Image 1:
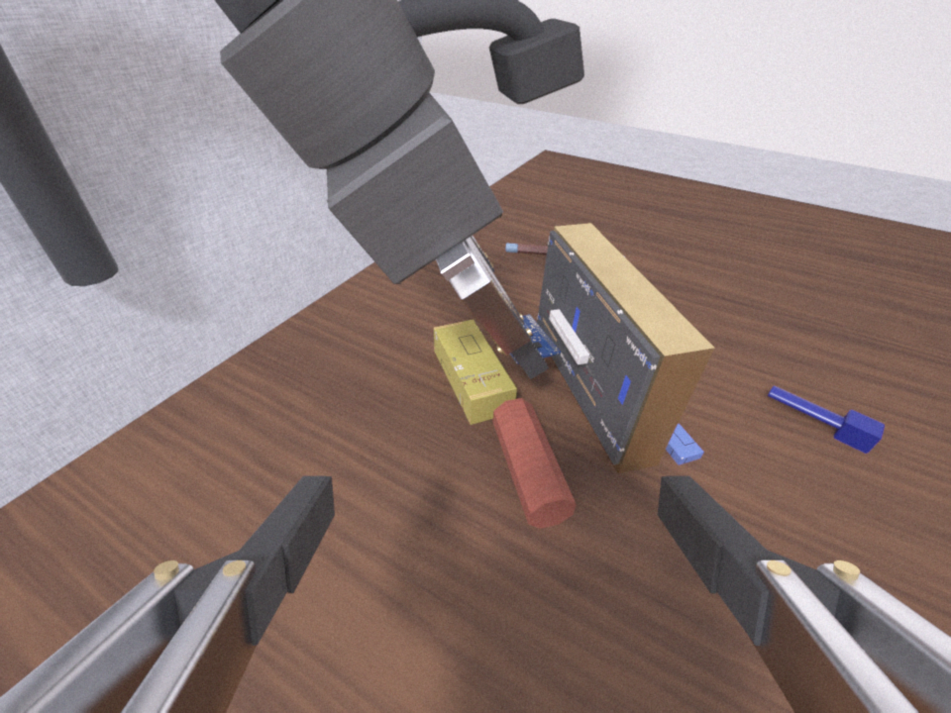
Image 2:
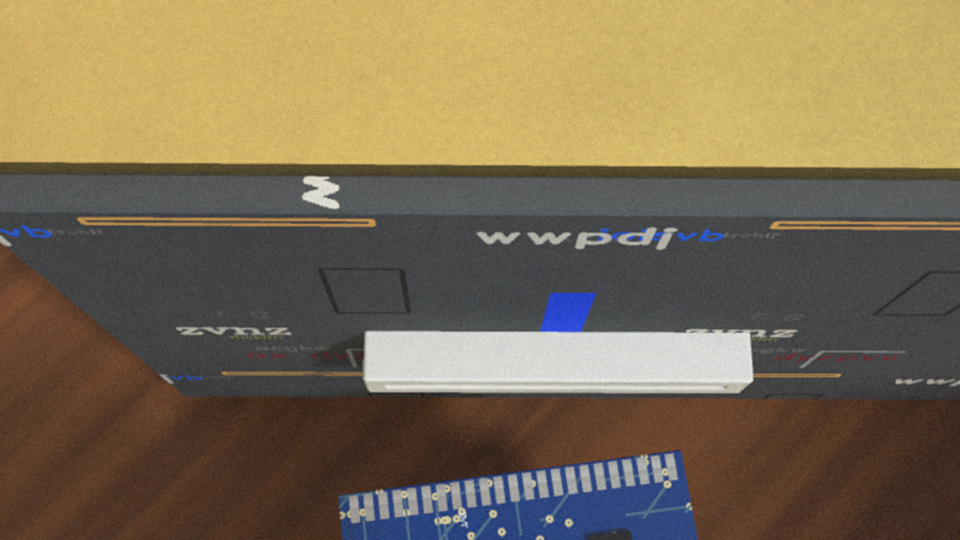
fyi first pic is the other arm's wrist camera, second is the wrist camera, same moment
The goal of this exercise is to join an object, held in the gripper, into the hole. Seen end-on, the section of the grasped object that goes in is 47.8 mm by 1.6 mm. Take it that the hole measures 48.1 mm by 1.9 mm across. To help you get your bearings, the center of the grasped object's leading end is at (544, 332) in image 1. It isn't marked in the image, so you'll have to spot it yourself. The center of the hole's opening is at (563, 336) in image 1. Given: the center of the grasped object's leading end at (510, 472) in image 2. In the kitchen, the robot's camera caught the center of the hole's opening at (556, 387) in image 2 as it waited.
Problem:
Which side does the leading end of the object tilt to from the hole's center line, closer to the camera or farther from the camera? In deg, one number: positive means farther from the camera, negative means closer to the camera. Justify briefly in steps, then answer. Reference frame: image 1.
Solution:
If it were straight, the object would be seen about 69° from end-on
It's seen about 64° from end-on
Its back end leans 69 - 64 = 5° closer to the camera, so its leading end points farther from the camera
Answer: 5

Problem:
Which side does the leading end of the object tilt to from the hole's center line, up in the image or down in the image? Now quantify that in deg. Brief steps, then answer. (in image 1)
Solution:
Leading end at (544, 332)
10 mm back along its center line: (532, 335)
If it were straight, that would be at (531, 334)
The difference has a component of 1.2 px down in the image
At about 1.38 px/mm, that's 1.2 / 1.38 = 0.9 mm
Its back end leans asin(0.9 / 10) = 5° that way, so its leading end points up in the image
Answer: 5° up

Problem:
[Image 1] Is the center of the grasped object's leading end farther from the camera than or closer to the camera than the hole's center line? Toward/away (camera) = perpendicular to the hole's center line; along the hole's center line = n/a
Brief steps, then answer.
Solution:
Image 1: leading end at (544, 332), hole at (563, 336)
Image 2: leading end at (510, 472), hole at (556, 387)
Let g be the gap along the axis, d the offset away from image 1's camera, and s the offset downward in image 1
s ≈ -4.3 mm
In image 1 it looks 13.1 mm out along the axis: 0.92 g + 0.39 d = 13.1
In image 2 it looks -6.6 mm across the axis (right is positive): -0.81 d + 0.59 s = -6.6
Solving: g = 12.1 mm, d = 5.0 mm
Answer: farther
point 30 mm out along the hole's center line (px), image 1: (524, 341)
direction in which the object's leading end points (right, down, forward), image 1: [0.93, -0.23, 0.30]
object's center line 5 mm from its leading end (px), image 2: (515, 509)
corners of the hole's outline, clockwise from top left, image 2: (387, 385), (725, 386), (722, 389), (388, 388)
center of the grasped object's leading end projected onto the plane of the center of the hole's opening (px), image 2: (509, 387)
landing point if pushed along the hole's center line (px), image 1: (560, 330)

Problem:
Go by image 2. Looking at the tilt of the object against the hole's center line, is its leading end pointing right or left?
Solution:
left
